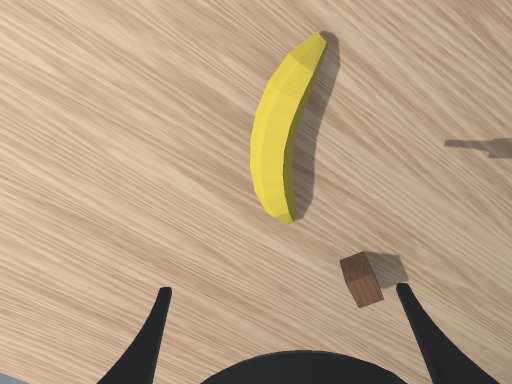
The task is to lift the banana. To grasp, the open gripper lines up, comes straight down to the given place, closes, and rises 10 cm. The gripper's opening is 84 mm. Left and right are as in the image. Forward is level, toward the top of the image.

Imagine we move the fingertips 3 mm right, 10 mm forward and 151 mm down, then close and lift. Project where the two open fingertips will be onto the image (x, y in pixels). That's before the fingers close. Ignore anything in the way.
(211, 120) and (335, 118)

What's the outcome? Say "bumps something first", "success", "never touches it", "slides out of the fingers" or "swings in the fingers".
success
